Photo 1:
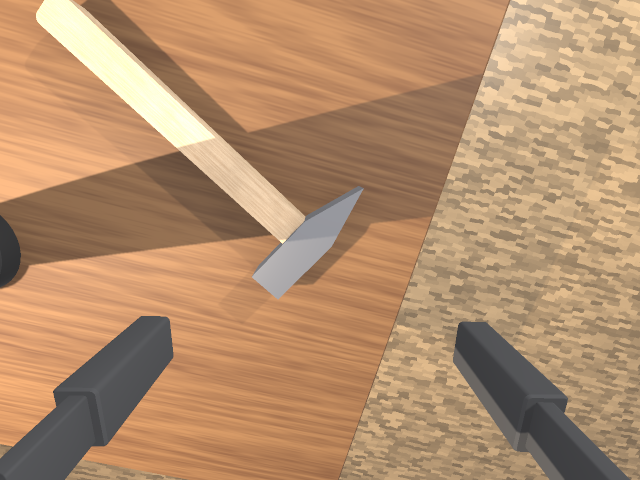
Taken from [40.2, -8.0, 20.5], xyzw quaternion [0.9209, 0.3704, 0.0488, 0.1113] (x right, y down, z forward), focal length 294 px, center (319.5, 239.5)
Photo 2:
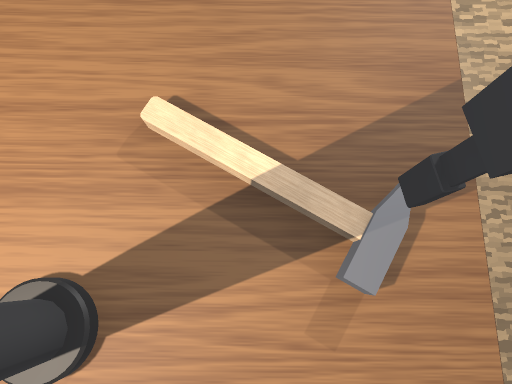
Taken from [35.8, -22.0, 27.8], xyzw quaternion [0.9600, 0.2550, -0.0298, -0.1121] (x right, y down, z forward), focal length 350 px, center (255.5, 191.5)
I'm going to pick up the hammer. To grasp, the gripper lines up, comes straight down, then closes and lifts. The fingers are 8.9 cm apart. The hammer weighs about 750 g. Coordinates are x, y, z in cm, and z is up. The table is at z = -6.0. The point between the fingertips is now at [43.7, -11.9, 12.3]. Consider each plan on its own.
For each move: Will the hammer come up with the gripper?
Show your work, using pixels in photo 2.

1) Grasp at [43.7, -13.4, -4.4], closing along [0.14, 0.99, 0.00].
Open fingertips: [349, 275] and [403, 198]
Their height above the table: 1.6 cm
Way in: a finger hits the hammer at [413, 186].
Answer: No

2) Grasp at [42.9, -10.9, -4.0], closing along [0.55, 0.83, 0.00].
Open fingertips: [339, 228] and [422, 186]
Their height above the table: 2.0 cm
Way in: a finger hits the hammer at [334, 222].
Answer: No
